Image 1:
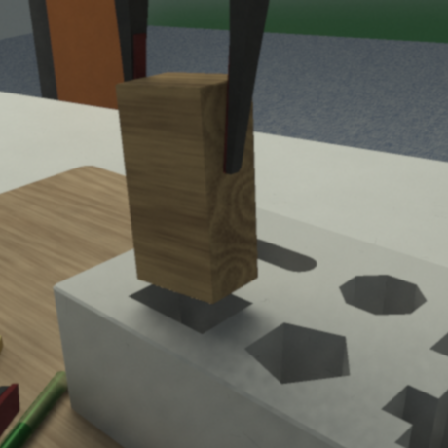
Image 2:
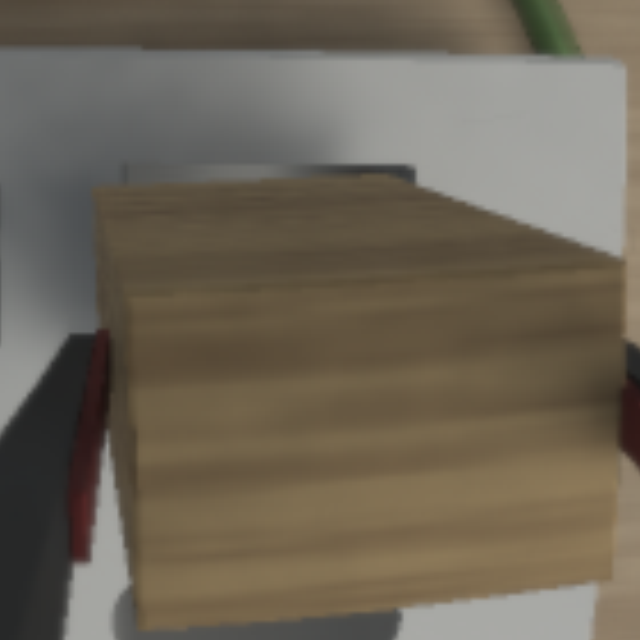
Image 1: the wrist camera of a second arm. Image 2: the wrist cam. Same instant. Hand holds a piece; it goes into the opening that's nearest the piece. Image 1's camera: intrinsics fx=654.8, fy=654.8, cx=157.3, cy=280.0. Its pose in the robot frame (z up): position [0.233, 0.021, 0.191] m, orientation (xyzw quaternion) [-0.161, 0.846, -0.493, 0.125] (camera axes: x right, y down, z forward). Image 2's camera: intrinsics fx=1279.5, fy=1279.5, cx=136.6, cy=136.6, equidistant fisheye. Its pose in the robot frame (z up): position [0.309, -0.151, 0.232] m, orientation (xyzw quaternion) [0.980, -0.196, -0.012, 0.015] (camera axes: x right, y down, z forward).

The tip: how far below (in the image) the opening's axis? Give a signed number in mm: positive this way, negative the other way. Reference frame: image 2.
0.1
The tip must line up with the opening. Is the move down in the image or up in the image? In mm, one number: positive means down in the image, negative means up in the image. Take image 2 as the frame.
-0.1
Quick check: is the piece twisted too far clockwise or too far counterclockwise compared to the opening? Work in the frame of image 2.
counterclockwise
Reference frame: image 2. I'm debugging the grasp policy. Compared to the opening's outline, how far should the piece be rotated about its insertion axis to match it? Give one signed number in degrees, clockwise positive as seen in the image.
3°
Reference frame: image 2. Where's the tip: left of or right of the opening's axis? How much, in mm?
Left, 4.0 mm
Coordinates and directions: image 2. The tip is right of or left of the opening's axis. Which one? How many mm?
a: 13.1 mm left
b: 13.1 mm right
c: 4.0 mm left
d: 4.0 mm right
c
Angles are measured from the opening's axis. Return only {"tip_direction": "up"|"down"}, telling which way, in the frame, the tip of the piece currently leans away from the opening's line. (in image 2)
{"tip_direction": "up"}
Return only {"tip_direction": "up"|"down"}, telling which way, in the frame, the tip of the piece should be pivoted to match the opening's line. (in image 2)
{"tip_direction": "down"}
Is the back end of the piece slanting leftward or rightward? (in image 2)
It slants rightward.
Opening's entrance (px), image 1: [189, 299]
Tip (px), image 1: [196, 279]
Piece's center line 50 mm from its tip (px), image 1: [187, 145]
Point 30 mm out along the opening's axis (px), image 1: [187, 227]
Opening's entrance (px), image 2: [268, 269]
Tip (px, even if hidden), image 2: [243, 280]
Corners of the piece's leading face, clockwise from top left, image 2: [95, 189], [381, 177], [382, 366], [103, 383]
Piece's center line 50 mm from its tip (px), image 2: [326, 378]
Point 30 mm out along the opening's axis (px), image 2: [291, 306]
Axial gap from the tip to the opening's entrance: 10.3 mm
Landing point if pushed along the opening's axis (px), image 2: [238, 269]
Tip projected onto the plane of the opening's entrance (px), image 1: [197, 303]
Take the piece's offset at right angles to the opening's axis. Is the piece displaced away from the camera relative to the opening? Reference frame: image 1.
No
